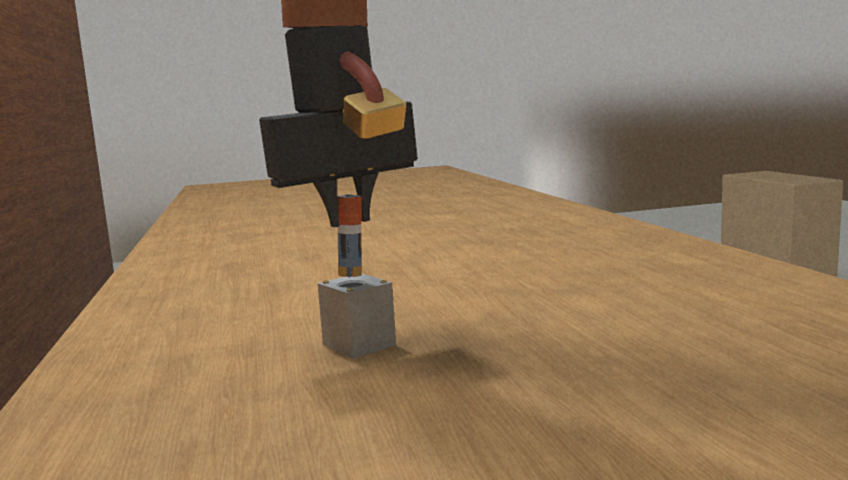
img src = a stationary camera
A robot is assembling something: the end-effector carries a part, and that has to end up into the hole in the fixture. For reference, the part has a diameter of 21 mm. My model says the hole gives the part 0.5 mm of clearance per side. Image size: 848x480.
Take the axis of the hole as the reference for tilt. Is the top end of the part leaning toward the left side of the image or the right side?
Right side
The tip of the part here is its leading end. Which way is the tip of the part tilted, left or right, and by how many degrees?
Left, 4 degrees
